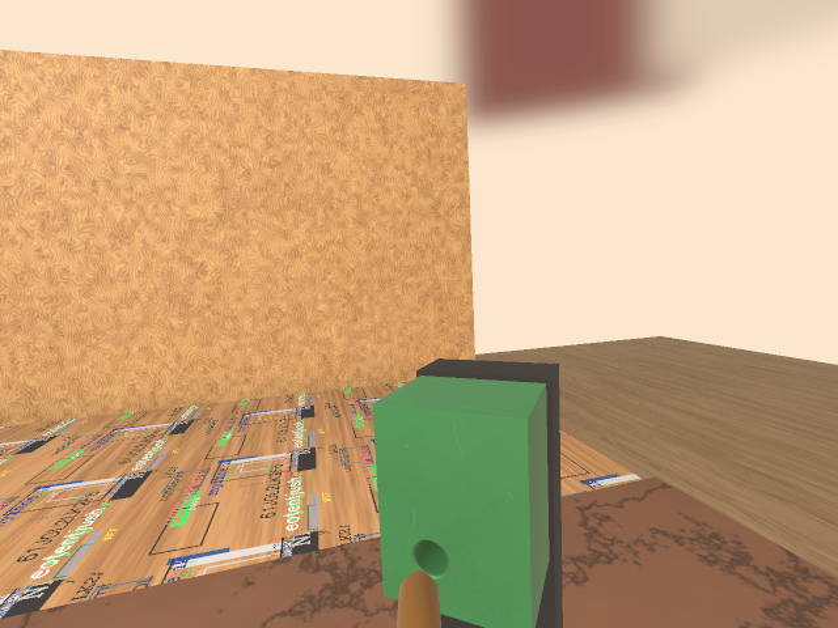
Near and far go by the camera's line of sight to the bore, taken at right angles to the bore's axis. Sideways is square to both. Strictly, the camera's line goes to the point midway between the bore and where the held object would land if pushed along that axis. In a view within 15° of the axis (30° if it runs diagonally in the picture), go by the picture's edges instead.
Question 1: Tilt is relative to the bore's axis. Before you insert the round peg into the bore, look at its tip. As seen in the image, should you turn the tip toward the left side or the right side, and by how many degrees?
The right side, 18 degrees
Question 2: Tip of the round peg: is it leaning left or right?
Left.
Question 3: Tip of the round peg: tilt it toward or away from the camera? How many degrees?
Toward, 18°
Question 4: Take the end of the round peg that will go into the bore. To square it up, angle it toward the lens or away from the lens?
Toward the lens
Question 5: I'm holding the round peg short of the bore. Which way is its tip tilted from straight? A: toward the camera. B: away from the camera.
B
